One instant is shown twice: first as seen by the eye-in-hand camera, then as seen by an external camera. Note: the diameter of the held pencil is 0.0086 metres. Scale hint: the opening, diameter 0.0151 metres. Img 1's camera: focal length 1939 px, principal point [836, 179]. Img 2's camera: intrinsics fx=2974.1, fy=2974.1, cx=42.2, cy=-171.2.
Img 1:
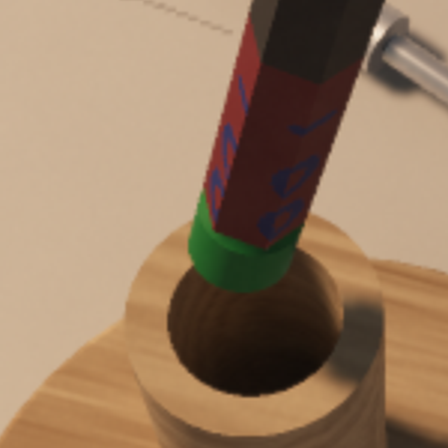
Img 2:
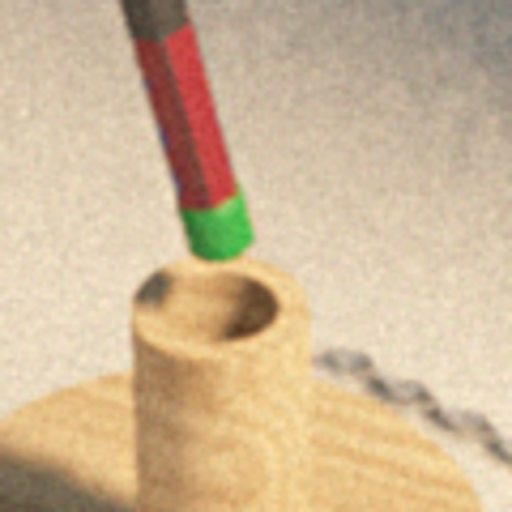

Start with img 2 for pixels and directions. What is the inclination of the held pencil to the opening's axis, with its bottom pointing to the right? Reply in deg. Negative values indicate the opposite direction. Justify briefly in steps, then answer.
Bottom at [223, 247]
30 mm back along its center line: [166, 49]
If it were straight, that would be at [219, 37]
The difference has a component of 53.5 px to the left
At about 8.53 px/mm, that's 53.5 / 8.53 = 6.3 mm
Its top leans asin(6.3 / 30) = 12° that way, so its bottom points to the right
Answer: 12
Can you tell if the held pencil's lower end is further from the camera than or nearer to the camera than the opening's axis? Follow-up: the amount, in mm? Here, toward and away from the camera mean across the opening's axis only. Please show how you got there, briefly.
Img 2: bottom at [223, 247], opening at [219, 306]
Img 1: bottom at [239, 252], opening at [256, 316]
Let g be the gap along the axis, d the offset away from img 2's camera, and s the offset to the right in img 2
s ≈ 0.5 mm
In img 2 it looks 7.1 mm out along the axis: 0.81 g + 0.59 d = 7.1
In img 1 it looks 5.6 mm out along the axis: 0.37 g - 0.93 d + 0.04 s = 5.6
Solving: g = 10.2 mm, d = -1.9 mm
Answer: 1.9 mm nearer
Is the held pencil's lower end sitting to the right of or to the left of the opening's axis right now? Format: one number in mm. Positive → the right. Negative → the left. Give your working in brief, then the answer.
Bottom at [223, 247], opening at [219, 306]
Gap along the axis ≈ 10.2 mm
Pushed straight in, it lands at [224, 315]
Its miss has a component of 4.4 px to the right
Scale that way ≈ 8.08 px/mm
Offset = 4.4 / 8.08 = 0.5 mm
Answer: 0.5
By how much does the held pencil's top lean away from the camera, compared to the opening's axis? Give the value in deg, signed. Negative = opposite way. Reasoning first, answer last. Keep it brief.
If it were straight, the held pencil would be seen about 55° from end-on
It's seen about 53° from end-on
Its top leans 55 - 53 = 2° nearer to the camera, so its bottom points further from the camera
Answer: -2
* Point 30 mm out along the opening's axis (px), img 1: [231, 171]
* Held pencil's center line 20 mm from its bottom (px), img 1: [276, 133]
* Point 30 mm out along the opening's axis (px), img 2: [216, 102]
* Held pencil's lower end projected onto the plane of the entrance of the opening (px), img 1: [247, 297]
